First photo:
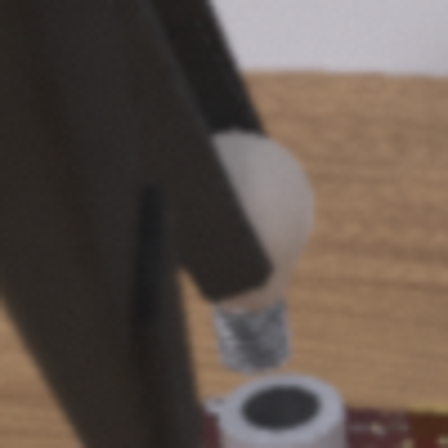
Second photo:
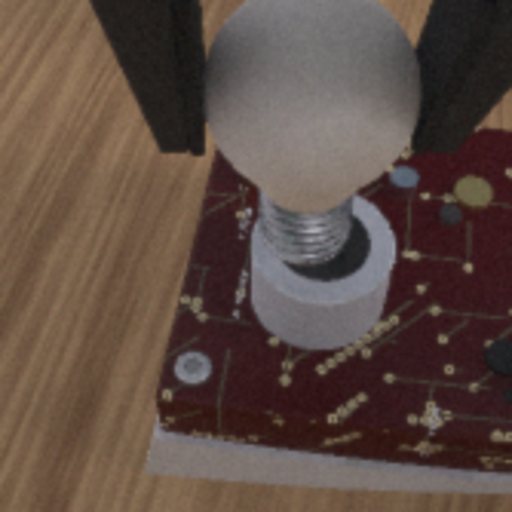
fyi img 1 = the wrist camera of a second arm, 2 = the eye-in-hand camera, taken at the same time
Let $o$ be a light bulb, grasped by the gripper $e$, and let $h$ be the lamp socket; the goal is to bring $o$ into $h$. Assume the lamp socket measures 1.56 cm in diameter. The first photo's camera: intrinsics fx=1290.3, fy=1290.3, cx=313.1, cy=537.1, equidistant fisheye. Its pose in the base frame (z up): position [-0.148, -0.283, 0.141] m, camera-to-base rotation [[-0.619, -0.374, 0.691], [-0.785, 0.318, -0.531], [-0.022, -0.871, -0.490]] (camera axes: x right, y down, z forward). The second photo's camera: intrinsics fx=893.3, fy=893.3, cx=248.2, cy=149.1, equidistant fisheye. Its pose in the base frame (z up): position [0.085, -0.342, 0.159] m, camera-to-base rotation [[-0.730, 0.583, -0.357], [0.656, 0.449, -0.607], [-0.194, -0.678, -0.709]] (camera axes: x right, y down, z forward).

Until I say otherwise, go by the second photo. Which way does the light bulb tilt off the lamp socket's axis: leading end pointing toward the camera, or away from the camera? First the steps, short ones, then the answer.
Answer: Leading end at (304,229)
30 mm back along its center line: (311,93)
If it were straight, that would be at (315,88)
The difference has a component of 5.3 px toward the camera
At about 5.5 px/mm, that's 5.3 / 5.5 = 1.0 mm
Its rear end leans asin(1.0 / 30) = 2° that way, so its leading end points away from the camera
Answer: Away

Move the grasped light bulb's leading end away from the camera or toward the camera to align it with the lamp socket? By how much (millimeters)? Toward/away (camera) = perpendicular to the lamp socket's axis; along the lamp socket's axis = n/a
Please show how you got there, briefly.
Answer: The second photo: leading end at (304,229), lamp socket at (323,241)
The first photo: leading end at (256,357), lamp socket at (281,407)
Let g be the gap along the axis, d the offset away from the second photo's camera, and s the offset to the right in the second photo
s ≈ -3.2 mm
In the second photo it looks 1.5 mm out along the axis: 0.59 g + 0.81 d + 0.01 s = 1.5
In the first photo it looks 9.9 mm out along the axis: 0.82 g - 0.14 d - 0.55 s = 9.9
Solving: g = 9.1 mm, d = -4.7 mm
Answer: 4.7 mm away
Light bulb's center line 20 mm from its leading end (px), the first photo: (243,263)
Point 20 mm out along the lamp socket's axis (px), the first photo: (272,317)
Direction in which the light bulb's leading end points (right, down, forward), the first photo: [0.09, 0.77, 0.63]
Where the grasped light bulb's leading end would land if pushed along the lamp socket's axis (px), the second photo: (301,263)
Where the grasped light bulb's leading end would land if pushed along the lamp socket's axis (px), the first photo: (260,397)
